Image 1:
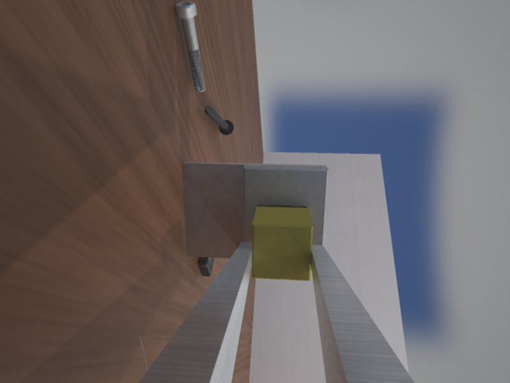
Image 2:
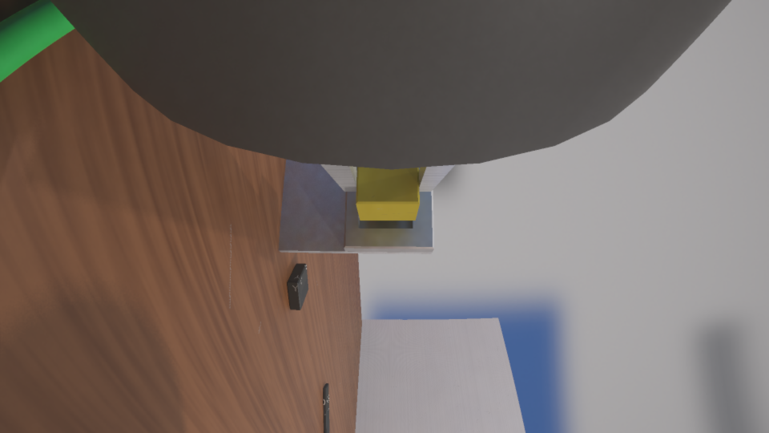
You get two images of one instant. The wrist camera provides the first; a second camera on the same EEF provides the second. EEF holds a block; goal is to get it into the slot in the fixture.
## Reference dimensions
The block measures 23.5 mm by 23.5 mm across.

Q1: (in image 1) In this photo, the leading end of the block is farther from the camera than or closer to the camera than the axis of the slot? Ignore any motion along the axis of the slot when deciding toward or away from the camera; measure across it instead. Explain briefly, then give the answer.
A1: Image 1: leading end at (282, 231), slot at (280, 229)
Image 2: leading end at (387, 194), slot at (385, 202)
Let g be the gap along the axis, d the offset away from image 1's camera, and s the offset to the right in image 1
s ≈ 0.8 mm
In image 1 it looks 0.9 mm out along the axis: 0.35 g + 0.94 d - 0.01 s = 0.9
In image 2 it looks 3.2 mm out along the axis: 0.31 g - 0.95 d - 0.01 s = 3.2
Solving: g = 6.2 mm, d = -1.3 mm
Answer: closer

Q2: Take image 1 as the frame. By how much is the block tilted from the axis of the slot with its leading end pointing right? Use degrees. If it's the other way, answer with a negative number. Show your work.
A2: Leading end at (282, 231)
20 mm back along its center line: (281, 248)
If it were straight, that would be at (281, 248)
The difference has a component of 0.0 px left
At about 2.46 px/mm, that's 0.0 / 2.46 = 0.0 mm
Its back end leans asin(0.0 / 20) = 0° that way
Answer: 0

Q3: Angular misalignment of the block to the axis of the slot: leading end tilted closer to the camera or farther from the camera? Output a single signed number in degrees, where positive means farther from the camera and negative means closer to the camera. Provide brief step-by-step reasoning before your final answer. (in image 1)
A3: Leading end at (282, 231)
20 mm back along its center line: (281, 248)
If it were straight, that would be at (281, 248)
The difference has a component of 0.0 px farther from the camera
At about 2.28 px/mm, that's 0.0 / 2.28 = 0.0 mm
Its back end leans asin(0.0 / 20) = 0° that way
Answer: 0

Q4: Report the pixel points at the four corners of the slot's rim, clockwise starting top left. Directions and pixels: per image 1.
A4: (256, 204), (306, 206), (304, 253), (255, 250)

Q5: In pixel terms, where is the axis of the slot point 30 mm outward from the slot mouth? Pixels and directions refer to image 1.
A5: (279, 255)

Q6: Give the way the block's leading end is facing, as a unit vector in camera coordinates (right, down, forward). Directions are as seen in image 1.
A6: [0.09, -0.24, 0.97]

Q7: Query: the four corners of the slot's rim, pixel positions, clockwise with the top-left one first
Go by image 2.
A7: (359, 177), (412, 177), (413, 228), (358, 228)

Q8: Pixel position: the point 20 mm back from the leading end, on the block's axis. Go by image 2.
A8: (387, 178)

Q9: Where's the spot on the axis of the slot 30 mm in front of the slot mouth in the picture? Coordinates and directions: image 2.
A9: (385, 177)

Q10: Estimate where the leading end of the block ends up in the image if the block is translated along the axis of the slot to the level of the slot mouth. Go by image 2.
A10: (387, 199)

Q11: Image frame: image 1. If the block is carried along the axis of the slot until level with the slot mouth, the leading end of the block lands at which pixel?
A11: (282, 226)
